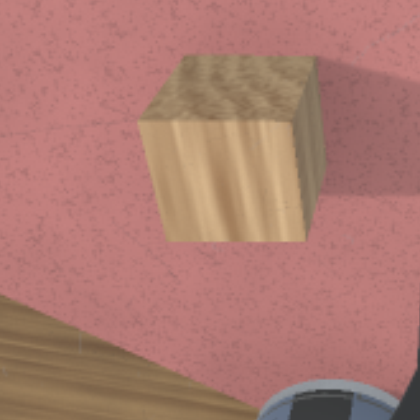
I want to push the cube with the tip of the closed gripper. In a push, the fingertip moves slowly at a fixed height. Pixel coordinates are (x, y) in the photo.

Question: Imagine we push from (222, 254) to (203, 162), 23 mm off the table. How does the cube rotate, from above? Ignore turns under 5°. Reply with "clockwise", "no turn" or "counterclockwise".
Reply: clockwise

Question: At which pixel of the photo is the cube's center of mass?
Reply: (243, 145)

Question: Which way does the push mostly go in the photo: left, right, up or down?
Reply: up
